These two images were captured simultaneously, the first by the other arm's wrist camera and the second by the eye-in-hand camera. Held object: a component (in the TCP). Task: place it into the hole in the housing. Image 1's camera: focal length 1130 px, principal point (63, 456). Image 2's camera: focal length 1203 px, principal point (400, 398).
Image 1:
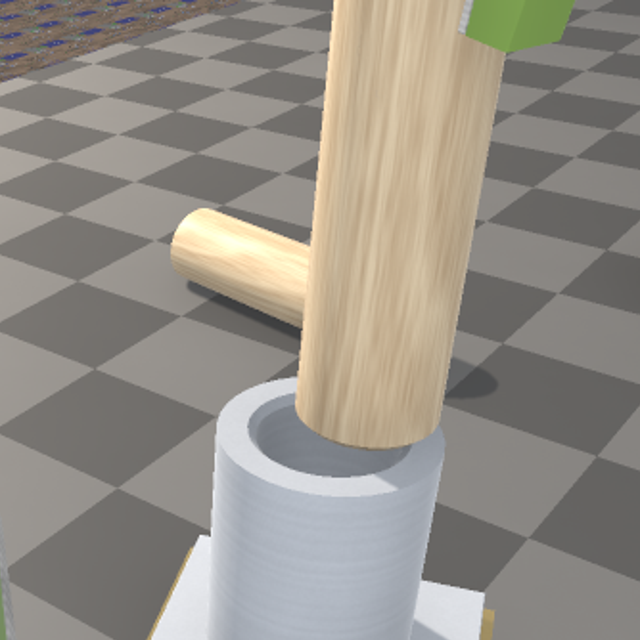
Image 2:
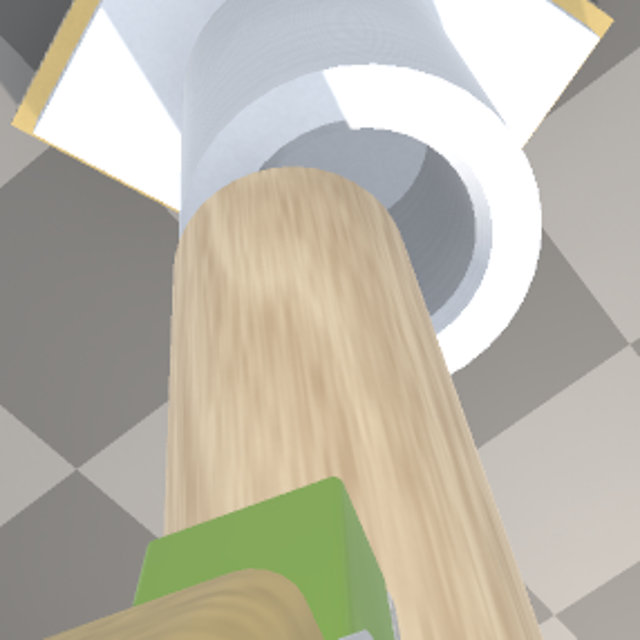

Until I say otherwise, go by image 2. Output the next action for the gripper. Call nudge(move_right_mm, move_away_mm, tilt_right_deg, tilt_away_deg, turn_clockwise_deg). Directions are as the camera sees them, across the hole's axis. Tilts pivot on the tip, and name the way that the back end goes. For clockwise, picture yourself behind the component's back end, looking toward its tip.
nudge(9.5, -1.2, 0, 0, 0)
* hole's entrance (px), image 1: (328, 431)
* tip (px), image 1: (365, 417)
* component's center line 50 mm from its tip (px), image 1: (397, 182)
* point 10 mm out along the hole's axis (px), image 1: (333, 388)
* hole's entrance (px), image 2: (363, 245)
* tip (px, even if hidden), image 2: (290, 270)
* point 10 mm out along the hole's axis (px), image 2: (373, 281)
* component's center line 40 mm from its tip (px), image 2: (318, 451)
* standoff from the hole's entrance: 0.2 mm
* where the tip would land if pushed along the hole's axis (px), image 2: (290, 270)
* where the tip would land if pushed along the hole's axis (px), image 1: (365, 418)
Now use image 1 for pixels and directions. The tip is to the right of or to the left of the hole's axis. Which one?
right
